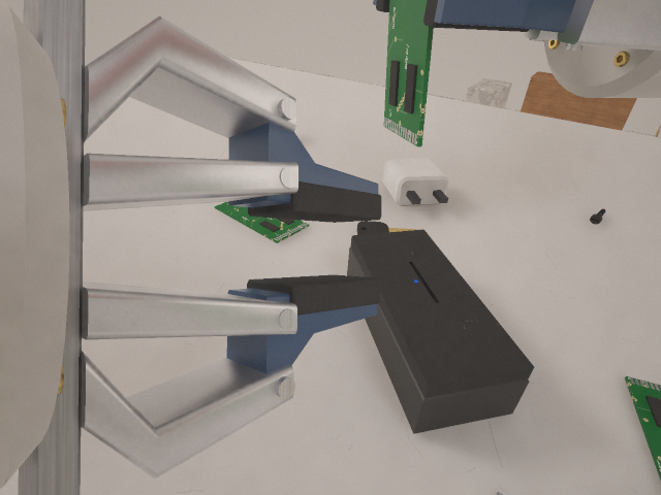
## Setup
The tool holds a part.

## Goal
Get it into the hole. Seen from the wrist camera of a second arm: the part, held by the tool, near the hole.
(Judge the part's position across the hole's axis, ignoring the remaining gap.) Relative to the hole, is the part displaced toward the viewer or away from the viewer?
Toward the viewer

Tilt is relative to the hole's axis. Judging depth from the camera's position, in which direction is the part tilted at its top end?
Away from the camera's position

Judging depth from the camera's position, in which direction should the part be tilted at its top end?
Toward the camera's position

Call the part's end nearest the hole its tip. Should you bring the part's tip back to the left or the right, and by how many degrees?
The left, 5°

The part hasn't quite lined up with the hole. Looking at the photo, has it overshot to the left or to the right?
It has overshot to the left.

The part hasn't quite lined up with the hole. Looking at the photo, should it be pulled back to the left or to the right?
It should be pulled back to the right.
